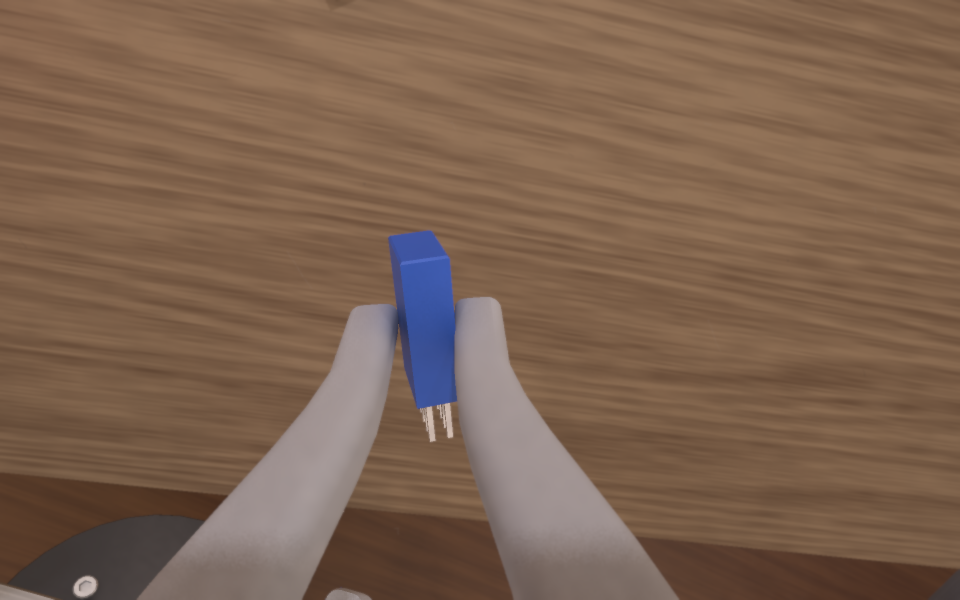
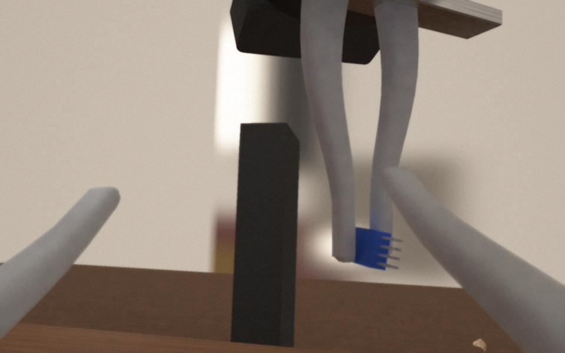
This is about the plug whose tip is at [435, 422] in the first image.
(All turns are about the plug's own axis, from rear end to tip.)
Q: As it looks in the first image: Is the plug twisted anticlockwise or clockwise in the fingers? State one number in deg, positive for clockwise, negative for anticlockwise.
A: -13
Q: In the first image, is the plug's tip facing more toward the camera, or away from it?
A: Away
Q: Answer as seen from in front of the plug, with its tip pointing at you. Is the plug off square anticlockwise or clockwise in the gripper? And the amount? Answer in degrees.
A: Clockwise, 13°
